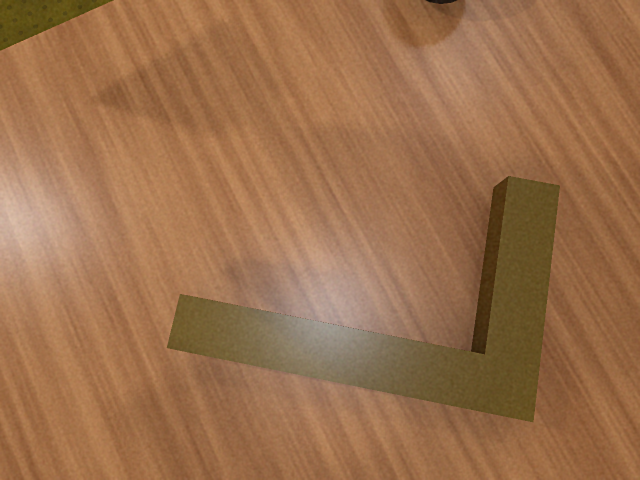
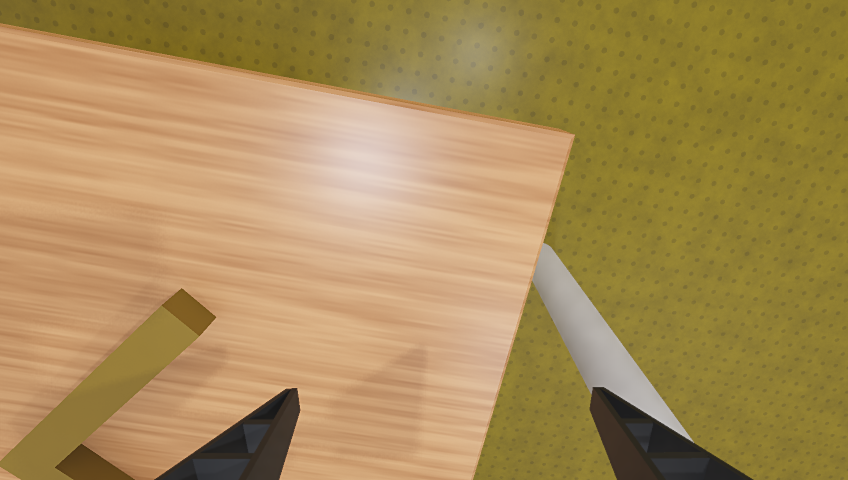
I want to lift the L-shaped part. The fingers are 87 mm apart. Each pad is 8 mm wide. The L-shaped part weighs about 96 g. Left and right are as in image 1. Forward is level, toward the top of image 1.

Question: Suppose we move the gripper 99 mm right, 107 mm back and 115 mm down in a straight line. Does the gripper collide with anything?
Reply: Yes
